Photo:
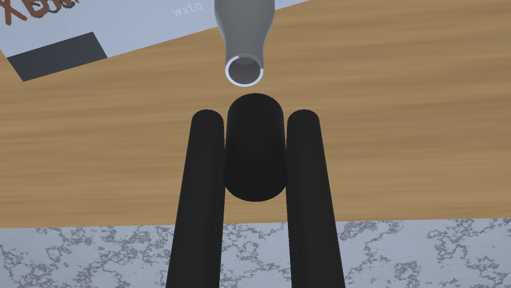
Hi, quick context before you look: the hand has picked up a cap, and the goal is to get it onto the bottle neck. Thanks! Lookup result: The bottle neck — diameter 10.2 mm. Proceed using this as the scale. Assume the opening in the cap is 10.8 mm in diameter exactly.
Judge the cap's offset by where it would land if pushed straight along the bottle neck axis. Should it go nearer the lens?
Yes

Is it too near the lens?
No

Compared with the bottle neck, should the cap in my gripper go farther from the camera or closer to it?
It should go closer to the camera.

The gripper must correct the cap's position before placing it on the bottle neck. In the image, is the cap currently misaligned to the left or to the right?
To the right

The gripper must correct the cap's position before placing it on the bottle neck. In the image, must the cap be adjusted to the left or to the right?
To the left

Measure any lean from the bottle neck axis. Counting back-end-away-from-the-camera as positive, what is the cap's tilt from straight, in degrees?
-4 degrees

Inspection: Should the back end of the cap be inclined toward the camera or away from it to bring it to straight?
The back end should be inclined 4° away from the camera.
